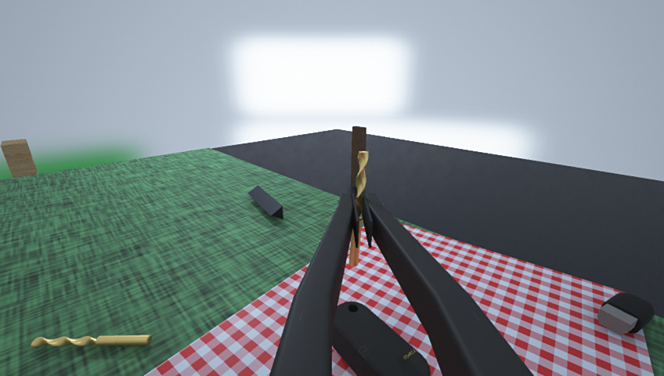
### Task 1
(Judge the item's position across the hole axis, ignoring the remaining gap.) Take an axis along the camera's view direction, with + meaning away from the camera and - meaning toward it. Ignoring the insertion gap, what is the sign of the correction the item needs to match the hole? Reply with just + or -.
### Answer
-
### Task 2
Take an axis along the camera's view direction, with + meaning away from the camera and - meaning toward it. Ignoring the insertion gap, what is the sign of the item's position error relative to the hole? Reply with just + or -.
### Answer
+
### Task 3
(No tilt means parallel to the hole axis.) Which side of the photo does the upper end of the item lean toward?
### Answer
The right.
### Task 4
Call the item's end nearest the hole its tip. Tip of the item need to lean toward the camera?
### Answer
No
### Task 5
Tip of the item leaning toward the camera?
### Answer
Yes
